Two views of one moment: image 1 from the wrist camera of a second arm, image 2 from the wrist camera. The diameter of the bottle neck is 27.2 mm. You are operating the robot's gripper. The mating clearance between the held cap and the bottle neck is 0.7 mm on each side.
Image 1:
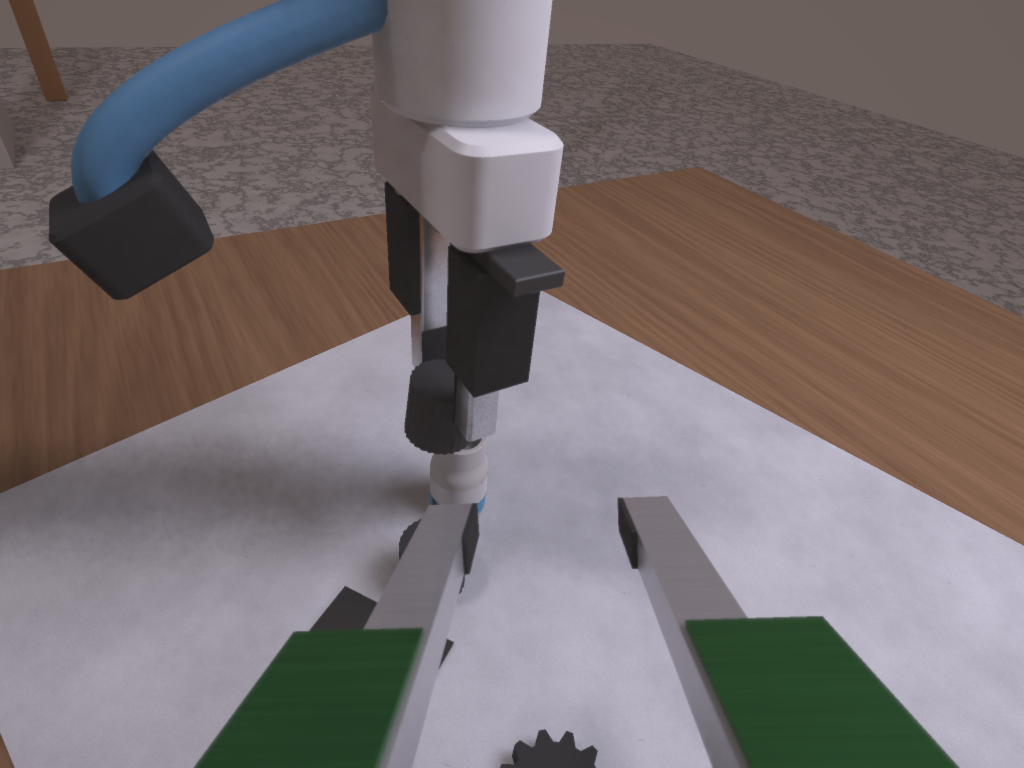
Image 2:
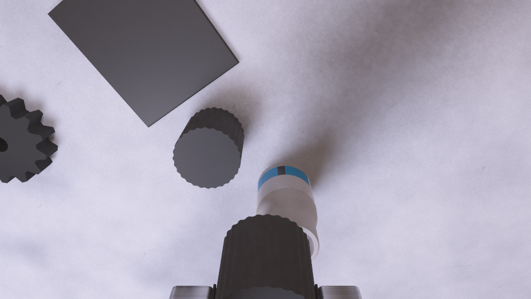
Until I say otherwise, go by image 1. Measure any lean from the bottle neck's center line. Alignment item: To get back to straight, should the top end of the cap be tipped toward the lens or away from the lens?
The top end should be tipped 2.3° toward the lens.
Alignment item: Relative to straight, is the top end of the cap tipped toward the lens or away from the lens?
The top end is tipped 2.3° away from the lens.
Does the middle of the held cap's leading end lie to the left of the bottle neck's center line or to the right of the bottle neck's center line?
Left
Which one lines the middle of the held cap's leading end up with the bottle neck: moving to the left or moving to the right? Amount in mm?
Right, 11 mm
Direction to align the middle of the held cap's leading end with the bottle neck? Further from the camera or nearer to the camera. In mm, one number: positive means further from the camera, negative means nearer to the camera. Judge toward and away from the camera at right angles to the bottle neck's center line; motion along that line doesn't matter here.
+17
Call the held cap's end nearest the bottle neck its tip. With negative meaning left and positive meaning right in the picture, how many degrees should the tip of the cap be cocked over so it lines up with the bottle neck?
6.1°
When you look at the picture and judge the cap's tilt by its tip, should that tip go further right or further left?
The tip should go further right.
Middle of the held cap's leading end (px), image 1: (438, 430)
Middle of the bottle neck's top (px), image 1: (460, 435)
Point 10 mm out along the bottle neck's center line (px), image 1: (461, 420)
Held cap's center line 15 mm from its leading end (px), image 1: (442, 406)
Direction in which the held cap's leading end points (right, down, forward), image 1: [-0.20, 0.79, 0.58]
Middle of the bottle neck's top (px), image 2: (289, 248)
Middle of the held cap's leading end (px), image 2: (266, 246)
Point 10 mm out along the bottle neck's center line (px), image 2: (291, 264)
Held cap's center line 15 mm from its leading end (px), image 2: (265, 279)
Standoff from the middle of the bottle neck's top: 19 mm
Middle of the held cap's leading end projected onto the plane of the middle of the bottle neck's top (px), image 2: (266, 216)
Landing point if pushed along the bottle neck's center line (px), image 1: (438, 459)
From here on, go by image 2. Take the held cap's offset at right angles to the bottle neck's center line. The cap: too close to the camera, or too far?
Too close
